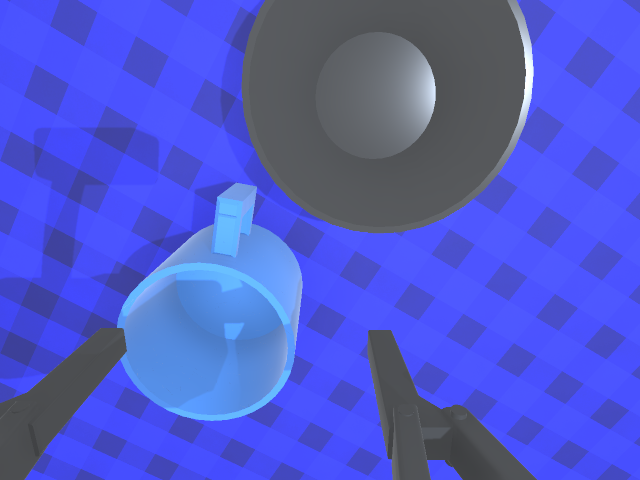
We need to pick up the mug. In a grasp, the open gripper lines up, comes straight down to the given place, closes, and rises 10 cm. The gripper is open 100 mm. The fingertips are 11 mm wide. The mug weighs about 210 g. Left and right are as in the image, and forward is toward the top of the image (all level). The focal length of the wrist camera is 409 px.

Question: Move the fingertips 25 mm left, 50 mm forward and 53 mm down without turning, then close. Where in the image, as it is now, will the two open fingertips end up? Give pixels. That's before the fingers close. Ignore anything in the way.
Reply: [110, 196] and [309, 197]

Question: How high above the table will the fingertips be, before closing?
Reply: 49 mm

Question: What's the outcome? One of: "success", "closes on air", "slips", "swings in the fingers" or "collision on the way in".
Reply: success
